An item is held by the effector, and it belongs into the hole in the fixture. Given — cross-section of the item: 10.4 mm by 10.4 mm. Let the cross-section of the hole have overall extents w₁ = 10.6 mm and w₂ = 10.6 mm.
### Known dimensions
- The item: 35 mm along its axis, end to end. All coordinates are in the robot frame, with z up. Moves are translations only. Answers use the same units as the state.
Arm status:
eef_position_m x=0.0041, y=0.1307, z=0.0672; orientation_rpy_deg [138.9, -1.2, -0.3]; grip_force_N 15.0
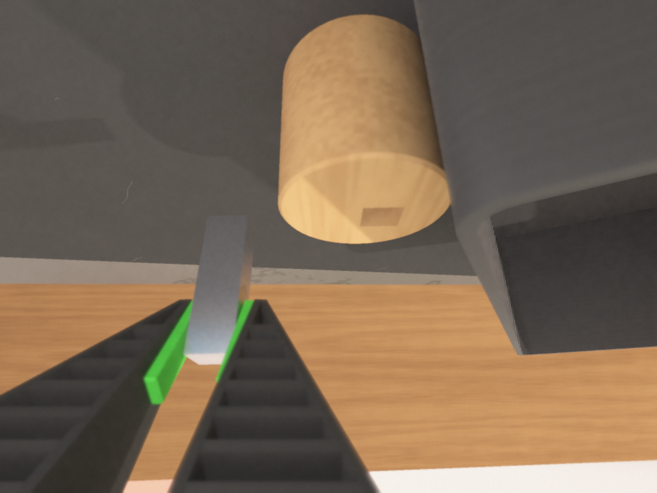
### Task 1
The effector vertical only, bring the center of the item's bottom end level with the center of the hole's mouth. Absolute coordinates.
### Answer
x=0.0041, y=0.1307, z=0.0664
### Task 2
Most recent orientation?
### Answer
[138.9, -1.2, -0.3]
